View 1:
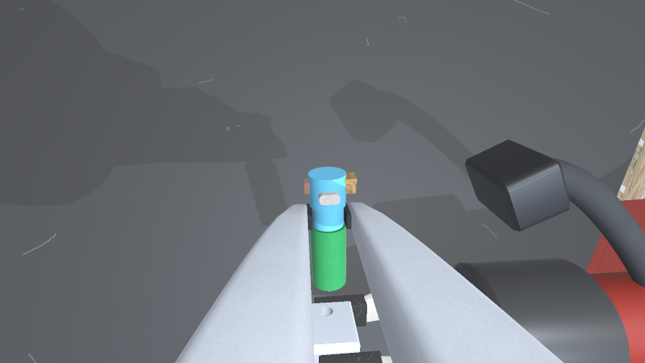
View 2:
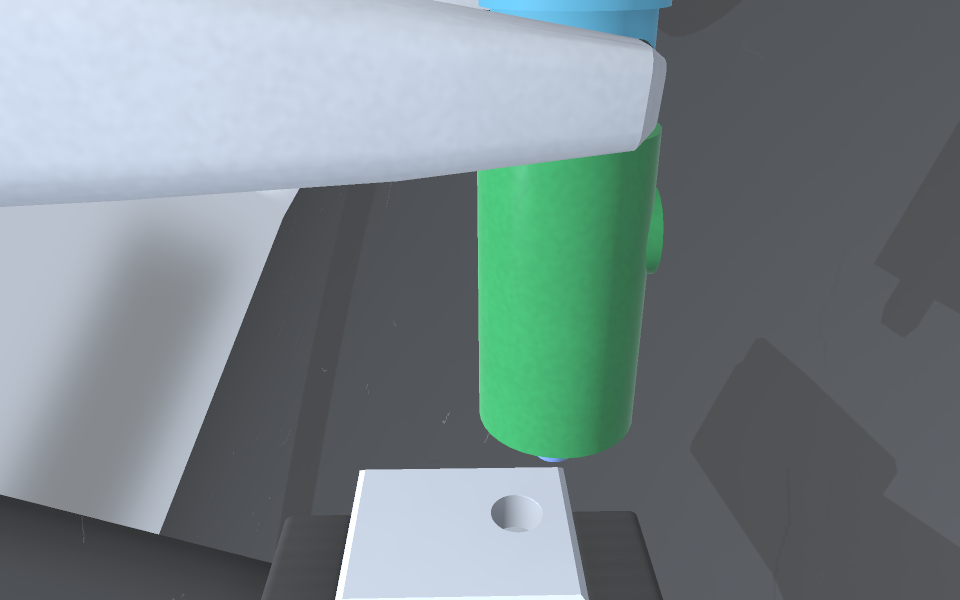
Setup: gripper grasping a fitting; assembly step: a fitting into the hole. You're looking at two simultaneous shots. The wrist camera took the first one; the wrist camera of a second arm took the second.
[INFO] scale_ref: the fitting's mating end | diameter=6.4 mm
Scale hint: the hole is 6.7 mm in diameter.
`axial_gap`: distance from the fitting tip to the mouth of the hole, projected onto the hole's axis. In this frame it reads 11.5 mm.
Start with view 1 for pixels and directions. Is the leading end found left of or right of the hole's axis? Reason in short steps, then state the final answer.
Leading end at (329, 288), hole at (326, 311)
Gap along the axis ≈ 11.5 mm
Pushed straight in, it lands at (329, 305)
Its miss has a component of 2.6 px right
Scale that way ≈ 1.9 px/mm
Offset = 2.6 / 1.9 = 1.4 mm
Answer: right
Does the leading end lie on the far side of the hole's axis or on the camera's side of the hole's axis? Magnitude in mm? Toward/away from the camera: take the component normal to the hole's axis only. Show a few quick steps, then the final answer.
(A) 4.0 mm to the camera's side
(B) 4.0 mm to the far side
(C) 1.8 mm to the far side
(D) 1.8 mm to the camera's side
View 1: leading end at (329, 288), hole at (326, 311)
View 2: leading end at (553, 450), hole at (516, 513)
Let g be the gap along the axis, d the offset away from view 1's camera, and s the offset to the right in view 1
s ≈ 1.4 mm
In view 1 it looks 11.1 mm out along the axis: 0.73 g + 0.69 d = 11.1
In view 2 it looks 4.0 mm across the axis (right is positive): 1.0 d + 0.01 s = 4.0
Solving: g = 11.4 mm, d = 4.0 mm
Answer: B
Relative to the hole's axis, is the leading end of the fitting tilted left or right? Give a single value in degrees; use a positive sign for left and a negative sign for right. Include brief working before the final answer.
Leading end at (329, 288)
50 mm back along its center line: (327, 201)
If it were straight, that would be at (329, 201)
The difference has a component of 1.6 px left
At about 2.16 px/mm, that's 1.6 / 2.16 = 0.7 mm
Its tail end leans asin(0.7 / 50) = 1° that way, so its leading end points right
Answer: -1
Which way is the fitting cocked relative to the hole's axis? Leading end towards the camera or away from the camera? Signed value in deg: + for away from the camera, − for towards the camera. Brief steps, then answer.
Leading end at (329, 288)
50 mm back along its center line: (327, 201)
If it were straight, that would be at (329, 201)
The difference has a component of 0.6 px towards the camera
At about 0.92 px/mm, that's 0.6 / 0.92 = 0.7 mm
Its tail end leans asin(0.7 / 50) = 1° that way, so its leading end points away from the camera
Answer: 1
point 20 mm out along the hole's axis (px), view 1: (326, 279)
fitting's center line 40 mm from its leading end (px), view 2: (569, 108)
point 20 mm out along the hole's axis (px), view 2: (521, 382)
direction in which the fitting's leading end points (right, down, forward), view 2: [0.01, 0.90, 0.44]
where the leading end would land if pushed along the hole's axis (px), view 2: (548, 522)
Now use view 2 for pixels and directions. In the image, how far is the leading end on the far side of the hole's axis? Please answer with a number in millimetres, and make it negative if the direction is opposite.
-1.2
